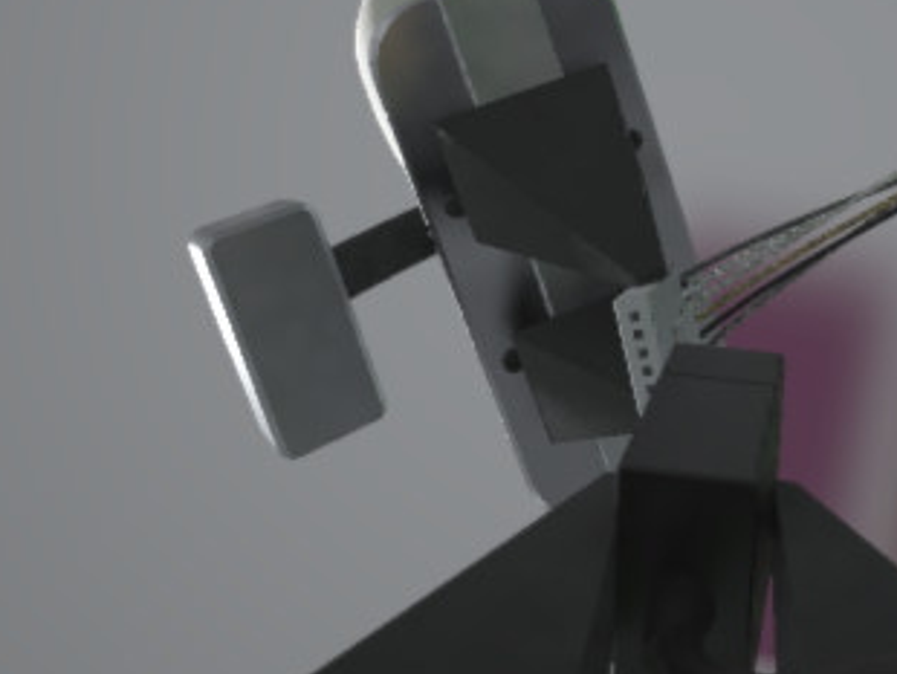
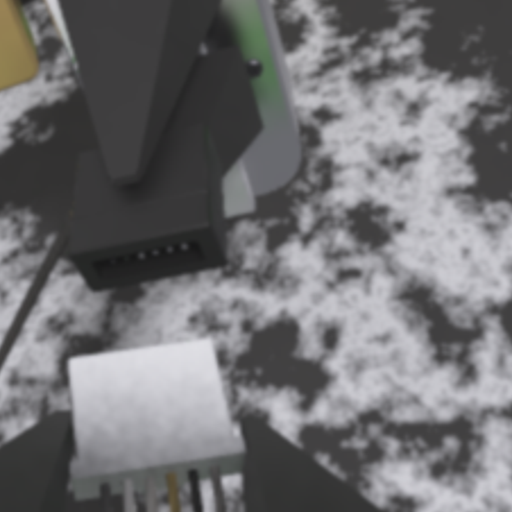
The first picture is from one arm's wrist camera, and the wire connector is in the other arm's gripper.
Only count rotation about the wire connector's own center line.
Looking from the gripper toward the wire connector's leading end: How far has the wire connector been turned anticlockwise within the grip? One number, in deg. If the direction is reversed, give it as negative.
3
